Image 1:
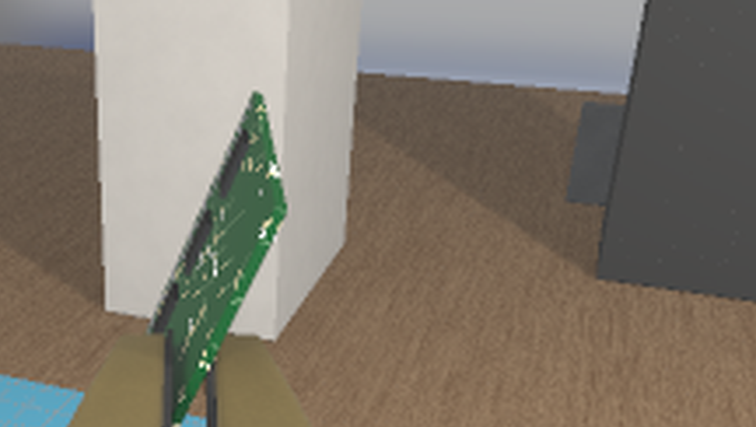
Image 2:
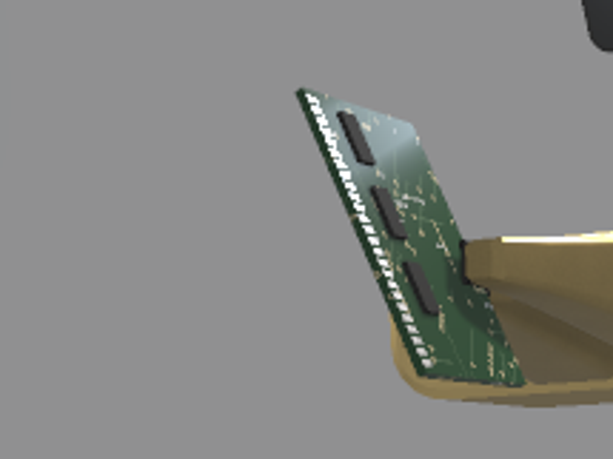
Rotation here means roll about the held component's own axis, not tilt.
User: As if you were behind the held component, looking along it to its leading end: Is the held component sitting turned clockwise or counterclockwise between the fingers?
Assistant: clockwise

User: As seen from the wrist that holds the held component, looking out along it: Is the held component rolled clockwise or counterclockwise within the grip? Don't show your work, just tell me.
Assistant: clockwise
